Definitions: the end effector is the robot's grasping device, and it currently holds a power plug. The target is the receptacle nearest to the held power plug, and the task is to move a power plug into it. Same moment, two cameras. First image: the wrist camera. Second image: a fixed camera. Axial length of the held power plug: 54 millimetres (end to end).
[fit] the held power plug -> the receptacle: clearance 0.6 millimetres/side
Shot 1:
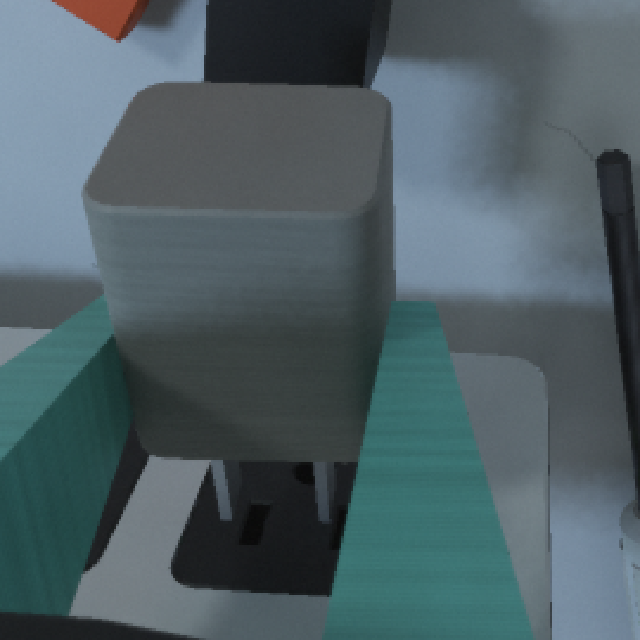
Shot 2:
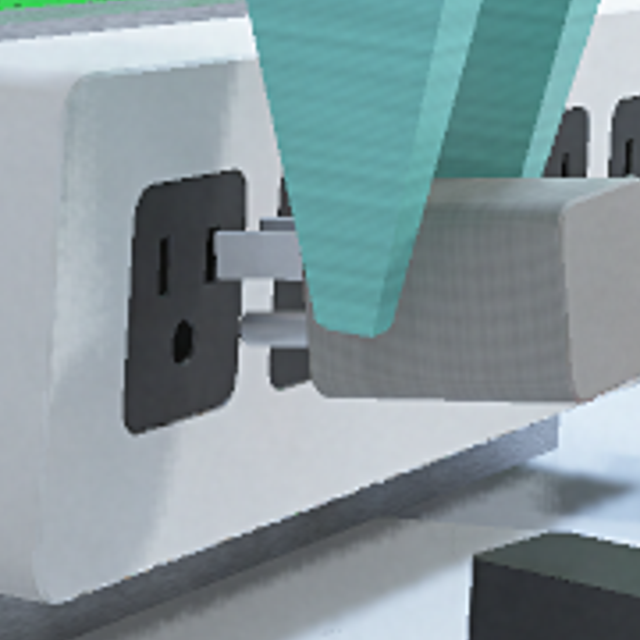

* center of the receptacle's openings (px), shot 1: x=307, y=497
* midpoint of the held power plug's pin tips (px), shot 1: x=285, y=472
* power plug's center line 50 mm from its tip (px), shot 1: x=251, y=172
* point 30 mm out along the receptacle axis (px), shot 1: x=296, y=326
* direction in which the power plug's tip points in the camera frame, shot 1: [-0.04, 0.82, 0.58]
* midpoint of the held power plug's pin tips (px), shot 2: x=242, y=285
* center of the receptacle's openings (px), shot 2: x=187, y=299
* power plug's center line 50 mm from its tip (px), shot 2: x=583, y=288
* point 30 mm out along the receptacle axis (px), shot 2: x=385, y=330
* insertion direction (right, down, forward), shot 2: [-0.88, -0.09, 0.48]
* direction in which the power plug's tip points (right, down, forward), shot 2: [-0.87, 0.04, 0.49]
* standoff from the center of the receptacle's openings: 7.3 mm
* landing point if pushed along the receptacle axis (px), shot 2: x=195, y=278
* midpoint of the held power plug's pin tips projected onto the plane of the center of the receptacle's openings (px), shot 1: x=288, y=510

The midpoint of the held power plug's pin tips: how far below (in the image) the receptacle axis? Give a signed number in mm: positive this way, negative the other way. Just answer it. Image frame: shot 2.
-3.1

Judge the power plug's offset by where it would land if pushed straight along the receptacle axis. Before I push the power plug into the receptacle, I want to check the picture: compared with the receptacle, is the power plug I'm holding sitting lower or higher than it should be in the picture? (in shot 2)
higher

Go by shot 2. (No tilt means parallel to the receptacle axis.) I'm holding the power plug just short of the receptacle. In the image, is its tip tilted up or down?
Down

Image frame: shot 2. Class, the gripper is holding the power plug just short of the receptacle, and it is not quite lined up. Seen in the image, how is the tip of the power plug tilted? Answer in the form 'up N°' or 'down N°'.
down 7.0°

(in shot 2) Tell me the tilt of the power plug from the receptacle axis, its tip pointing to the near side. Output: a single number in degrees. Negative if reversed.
-1.8

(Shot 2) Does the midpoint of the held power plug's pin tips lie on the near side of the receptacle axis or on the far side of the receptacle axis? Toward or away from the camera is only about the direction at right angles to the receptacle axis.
far side

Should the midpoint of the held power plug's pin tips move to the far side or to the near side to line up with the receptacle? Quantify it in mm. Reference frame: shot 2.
near side, 1.5 mm

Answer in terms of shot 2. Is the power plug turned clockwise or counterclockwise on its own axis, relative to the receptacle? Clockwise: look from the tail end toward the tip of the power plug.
counterclockwise

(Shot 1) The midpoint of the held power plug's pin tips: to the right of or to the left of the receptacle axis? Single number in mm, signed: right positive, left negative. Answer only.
-2.7

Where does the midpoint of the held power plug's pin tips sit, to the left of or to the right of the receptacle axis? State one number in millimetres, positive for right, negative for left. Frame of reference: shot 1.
-2.7

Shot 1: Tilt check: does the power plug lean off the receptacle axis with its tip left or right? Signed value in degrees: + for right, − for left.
1.4

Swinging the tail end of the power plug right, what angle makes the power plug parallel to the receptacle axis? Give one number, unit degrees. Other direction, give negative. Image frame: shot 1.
1.4

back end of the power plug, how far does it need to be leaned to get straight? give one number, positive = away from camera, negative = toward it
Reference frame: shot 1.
+7.1°
